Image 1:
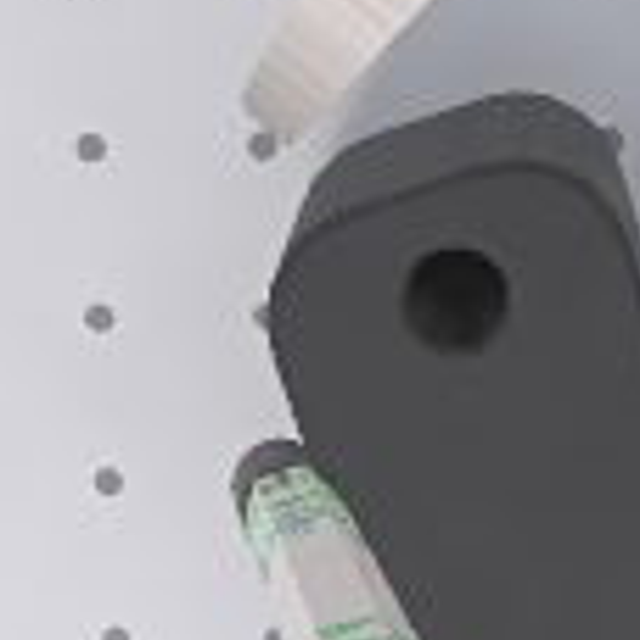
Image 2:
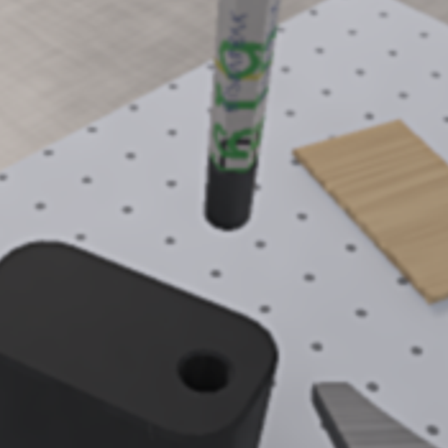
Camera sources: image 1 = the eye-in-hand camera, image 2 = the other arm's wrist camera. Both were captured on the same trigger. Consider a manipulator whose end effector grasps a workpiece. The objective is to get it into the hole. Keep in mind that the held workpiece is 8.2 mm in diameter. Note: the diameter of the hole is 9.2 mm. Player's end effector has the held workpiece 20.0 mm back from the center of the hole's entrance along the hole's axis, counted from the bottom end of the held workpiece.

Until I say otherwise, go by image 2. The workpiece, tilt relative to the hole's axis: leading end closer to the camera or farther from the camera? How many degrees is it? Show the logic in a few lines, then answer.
Leading end at (227, 216)
30 mm back along its center line: (241, 79)
If it were straight, that would be at (248, 58)
The difference has a component of 18.9 px closer to the camera
At about 3.82 px/mm, that's 18.9 / 3.82 = 4.9 mm
Its rear end leans asin(4.9 / 30) = 9° that way, so its leading end points farther from the camera
Answer: farther, 9°

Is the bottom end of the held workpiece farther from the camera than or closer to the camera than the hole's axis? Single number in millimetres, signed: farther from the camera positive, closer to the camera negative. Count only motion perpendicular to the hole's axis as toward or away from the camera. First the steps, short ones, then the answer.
Leading end at (227, 216), hole at (205, 371)
Gap along the axis ≈ 20.0 mm
Pushed straight in, it lands at (216, 297)
Its miss has a component of 74.1 px farther from the camera
Scale that way ≈ 3.98 px/mm
Offset = 74.1 / 3.98 = 18.6 mm
Answer: 18.6

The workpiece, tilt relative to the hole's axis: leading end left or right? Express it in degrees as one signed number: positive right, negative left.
1
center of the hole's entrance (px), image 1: (457, 299)
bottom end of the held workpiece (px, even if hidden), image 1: (279, 484)
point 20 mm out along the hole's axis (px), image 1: (451, 347)
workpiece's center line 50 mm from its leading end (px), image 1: (329, 597)
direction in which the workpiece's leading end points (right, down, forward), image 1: [-0.10, -0.29, 0.95]
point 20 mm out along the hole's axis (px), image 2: (216, 291)
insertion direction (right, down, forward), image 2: [-0.01, 0.61, 0.79]
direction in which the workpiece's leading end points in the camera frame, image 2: [0.04, 0.47, 0.88]
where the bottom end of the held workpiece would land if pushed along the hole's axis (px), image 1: (294, 429)

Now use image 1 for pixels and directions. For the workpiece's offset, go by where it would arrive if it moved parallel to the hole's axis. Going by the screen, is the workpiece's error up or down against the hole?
The error is down on the screen.

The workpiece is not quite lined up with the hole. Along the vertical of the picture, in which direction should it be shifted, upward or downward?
Upward
